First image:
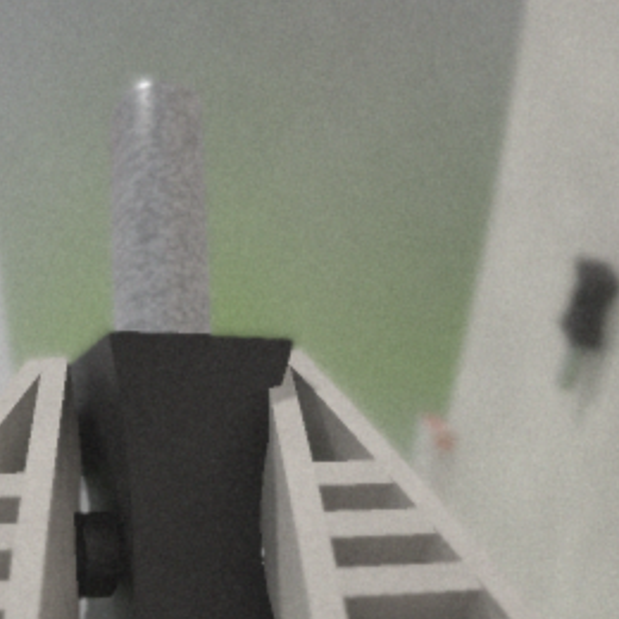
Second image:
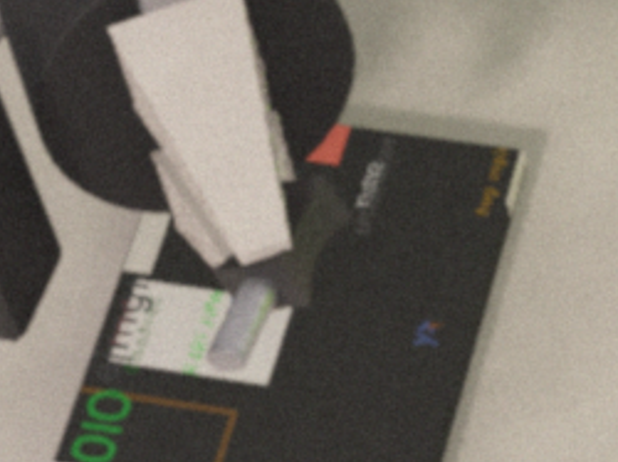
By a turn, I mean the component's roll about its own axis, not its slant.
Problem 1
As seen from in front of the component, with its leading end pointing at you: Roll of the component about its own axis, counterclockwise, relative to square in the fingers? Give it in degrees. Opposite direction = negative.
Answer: +18

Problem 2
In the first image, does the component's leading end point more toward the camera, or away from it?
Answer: away

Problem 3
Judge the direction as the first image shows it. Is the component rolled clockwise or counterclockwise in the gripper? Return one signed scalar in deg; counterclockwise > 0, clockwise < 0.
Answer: -18

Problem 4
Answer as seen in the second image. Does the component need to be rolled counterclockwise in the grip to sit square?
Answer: no
